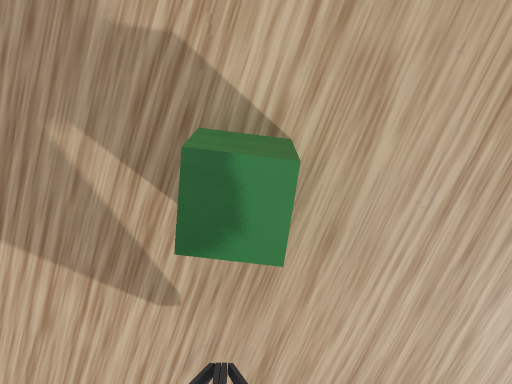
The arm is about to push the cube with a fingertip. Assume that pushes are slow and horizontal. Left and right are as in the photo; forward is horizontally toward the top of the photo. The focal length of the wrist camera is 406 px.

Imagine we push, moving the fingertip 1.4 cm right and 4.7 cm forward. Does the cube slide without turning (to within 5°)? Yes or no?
No

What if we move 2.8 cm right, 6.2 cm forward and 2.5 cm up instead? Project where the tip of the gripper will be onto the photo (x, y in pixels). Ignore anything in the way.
(363, 182)
